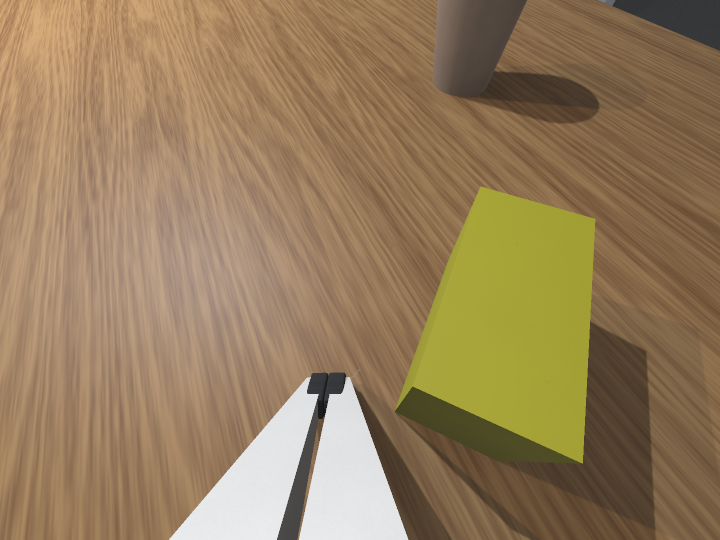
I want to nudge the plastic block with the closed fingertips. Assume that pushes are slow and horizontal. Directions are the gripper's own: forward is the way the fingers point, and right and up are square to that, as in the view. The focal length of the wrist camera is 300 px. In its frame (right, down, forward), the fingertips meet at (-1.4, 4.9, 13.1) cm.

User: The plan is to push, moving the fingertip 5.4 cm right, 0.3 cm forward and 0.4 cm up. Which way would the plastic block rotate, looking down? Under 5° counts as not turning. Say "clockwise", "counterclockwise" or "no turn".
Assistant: counterclockwise
